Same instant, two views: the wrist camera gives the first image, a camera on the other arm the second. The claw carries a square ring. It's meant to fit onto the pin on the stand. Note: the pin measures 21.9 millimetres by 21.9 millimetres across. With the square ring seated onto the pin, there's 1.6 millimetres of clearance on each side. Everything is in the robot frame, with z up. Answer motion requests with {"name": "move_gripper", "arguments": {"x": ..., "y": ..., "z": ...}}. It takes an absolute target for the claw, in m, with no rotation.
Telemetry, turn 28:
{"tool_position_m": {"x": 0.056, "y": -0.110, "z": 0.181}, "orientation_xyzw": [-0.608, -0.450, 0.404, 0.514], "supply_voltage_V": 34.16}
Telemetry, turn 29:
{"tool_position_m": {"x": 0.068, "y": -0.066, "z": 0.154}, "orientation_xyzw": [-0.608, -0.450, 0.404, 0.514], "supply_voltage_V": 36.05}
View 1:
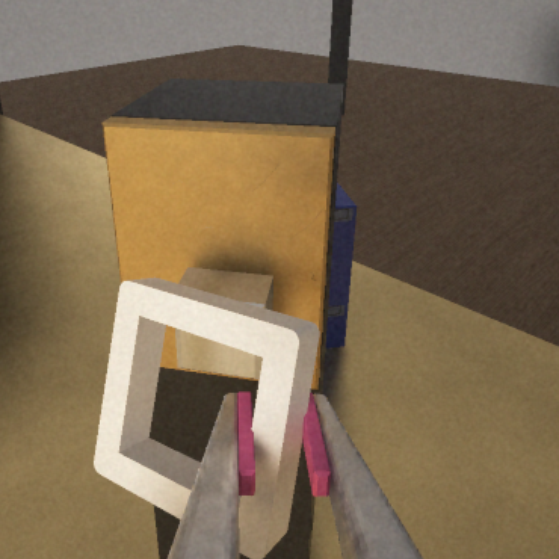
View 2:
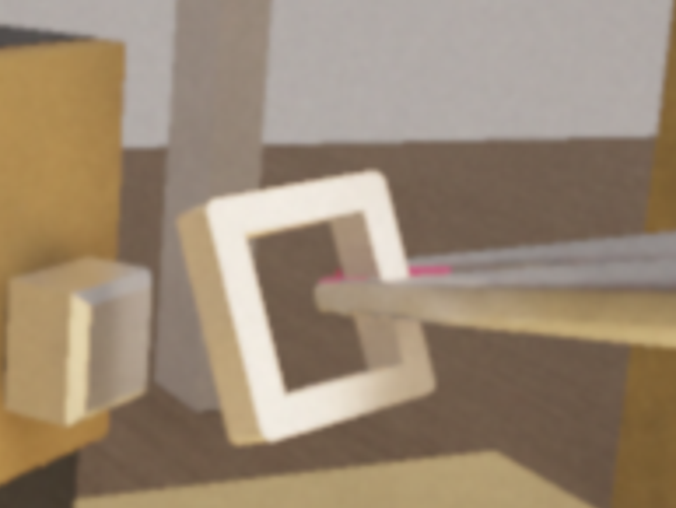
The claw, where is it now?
{"x": 0.068, "y": -0.066, "z": 0.154}

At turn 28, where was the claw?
{"x": 0.056, "y": -0.110, "z": 0.181}
